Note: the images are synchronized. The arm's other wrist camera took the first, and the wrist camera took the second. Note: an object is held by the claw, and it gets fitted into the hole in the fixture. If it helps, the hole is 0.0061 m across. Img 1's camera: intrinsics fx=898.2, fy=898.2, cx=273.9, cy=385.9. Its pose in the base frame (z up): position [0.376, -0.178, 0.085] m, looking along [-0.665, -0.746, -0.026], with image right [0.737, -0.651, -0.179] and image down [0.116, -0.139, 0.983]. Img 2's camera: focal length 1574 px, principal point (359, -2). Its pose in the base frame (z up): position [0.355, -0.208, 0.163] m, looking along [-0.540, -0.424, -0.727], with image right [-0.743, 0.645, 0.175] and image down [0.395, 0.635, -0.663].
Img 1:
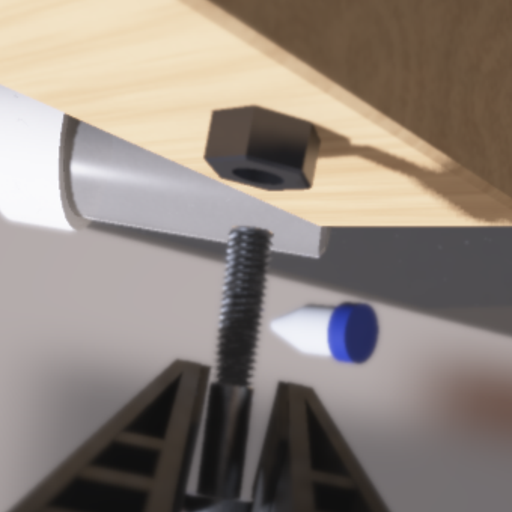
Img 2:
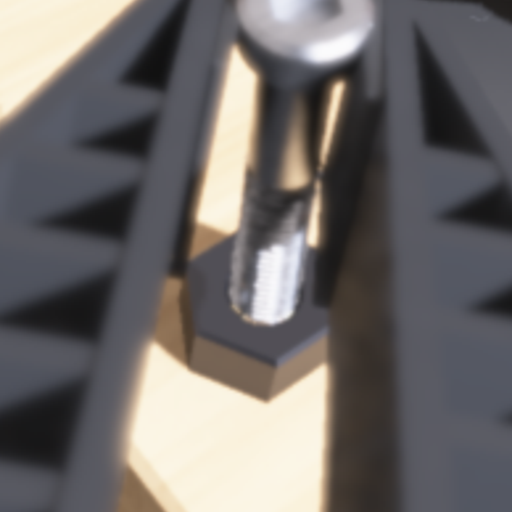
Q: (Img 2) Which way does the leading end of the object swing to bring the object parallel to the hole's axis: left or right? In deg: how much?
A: Left, 3 degrees
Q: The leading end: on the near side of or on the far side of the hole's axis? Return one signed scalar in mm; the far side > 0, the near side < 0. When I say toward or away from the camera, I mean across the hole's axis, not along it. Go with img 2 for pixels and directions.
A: -5
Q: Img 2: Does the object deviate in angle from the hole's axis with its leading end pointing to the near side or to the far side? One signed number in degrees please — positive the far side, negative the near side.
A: 1
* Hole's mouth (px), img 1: (258, 176)
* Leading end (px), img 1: (251, 231)
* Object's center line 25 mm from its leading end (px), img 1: (222, 462)
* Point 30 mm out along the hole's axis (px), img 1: (210, 437)
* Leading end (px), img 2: (264, 294)
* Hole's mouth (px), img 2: (264, 288)
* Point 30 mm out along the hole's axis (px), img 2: (326, 35)
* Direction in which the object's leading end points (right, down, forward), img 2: [-0.12, 0.66, 0.74]
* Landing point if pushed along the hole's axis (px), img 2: (251, 345)
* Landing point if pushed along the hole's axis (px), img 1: (263, 165)
